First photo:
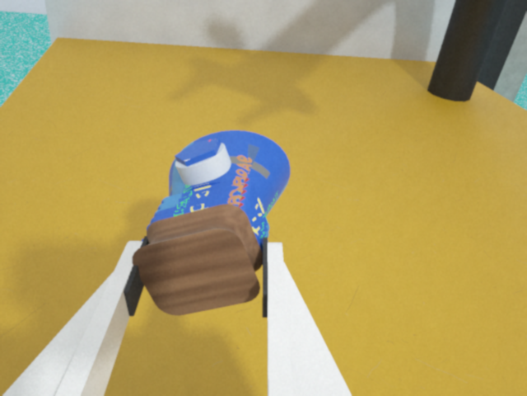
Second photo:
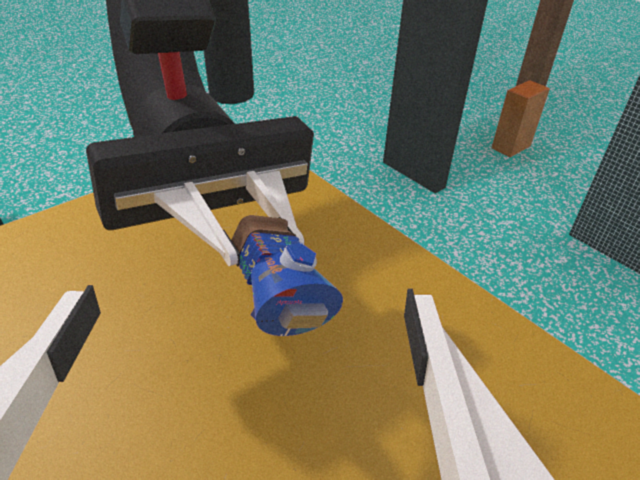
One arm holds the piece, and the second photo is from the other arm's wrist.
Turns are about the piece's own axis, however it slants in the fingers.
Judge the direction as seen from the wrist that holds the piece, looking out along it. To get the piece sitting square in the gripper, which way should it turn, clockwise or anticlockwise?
Clockwise
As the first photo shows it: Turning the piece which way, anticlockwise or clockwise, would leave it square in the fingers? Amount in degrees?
19 degrees clockwise
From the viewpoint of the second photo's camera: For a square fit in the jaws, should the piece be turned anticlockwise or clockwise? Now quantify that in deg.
19 degrees anticlockwise
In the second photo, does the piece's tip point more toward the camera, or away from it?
Toward
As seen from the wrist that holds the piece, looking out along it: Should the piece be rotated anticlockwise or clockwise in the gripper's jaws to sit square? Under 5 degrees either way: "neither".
Clockwise
